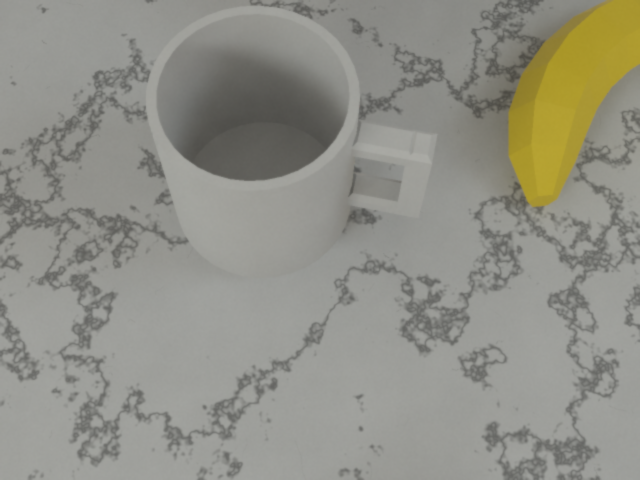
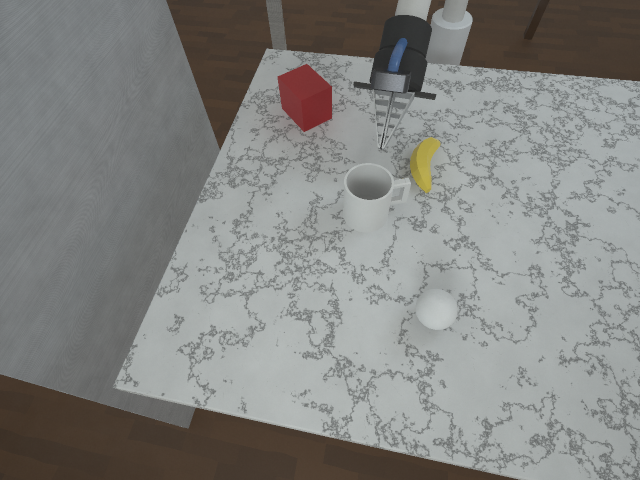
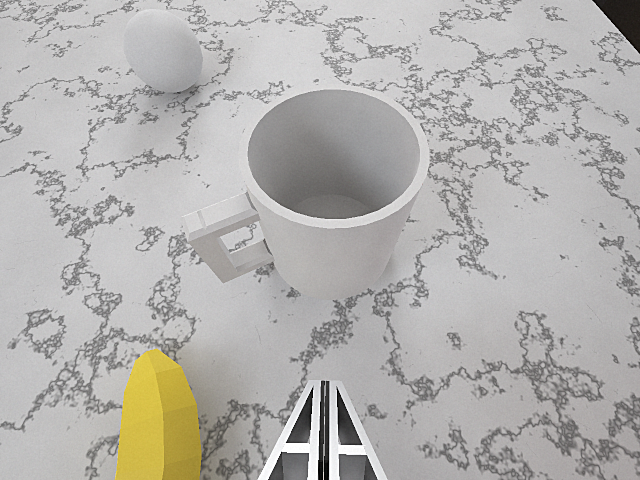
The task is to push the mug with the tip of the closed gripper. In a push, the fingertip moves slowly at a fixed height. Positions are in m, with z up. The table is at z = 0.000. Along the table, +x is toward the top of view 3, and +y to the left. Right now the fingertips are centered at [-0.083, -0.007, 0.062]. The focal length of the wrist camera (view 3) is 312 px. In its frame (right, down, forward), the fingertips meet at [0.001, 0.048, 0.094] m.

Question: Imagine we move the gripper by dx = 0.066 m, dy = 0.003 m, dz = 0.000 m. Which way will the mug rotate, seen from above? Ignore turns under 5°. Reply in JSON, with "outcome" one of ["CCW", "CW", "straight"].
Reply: {"outcome": "straight"}

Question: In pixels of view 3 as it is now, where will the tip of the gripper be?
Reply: [317, 214]

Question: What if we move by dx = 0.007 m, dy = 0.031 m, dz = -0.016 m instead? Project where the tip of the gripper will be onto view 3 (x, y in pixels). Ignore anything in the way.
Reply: [238, 380]

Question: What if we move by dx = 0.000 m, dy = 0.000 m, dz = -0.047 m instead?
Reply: [324, 401]
